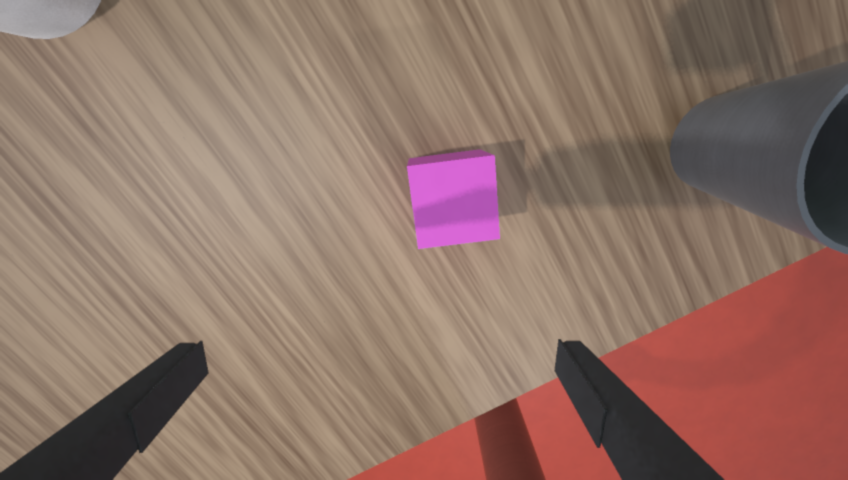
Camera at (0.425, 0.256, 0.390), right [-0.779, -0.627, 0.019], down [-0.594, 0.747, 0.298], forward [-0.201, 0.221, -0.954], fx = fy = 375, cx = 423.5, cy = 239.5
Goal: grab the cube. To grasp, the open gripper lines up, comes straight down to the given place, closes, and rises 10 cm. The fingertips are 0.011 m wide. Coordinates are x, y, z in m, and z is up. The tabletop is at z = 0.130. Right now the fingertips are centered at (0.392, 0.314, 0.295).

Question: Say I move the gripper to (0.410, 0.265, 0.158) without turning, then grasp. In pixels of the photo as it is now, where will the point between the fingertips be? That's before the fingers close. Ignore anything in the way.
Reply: (426, 151)

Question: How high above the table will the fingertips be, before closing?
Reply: 0.028 m

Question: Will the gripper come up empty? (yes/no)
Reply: yes

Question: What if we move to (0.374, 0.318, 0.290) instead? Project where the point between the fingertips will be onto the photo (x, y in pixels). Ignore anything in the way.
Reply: (420, 384)

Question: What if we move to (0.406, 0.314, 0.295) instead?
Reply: (343, 329)

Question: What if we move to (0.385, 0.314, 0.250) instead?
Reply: (405, 300)

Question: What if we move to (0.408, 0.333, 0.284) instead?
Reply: (308, 351)

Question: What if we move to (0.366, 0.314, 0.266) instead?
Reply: (443, 346)

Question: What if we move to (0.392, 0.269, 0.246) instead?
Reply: (462, 204)

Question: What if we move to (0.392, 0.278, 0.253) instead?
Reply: (448, 227)

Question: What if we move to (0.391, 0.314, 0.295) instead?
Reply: (385, 357)
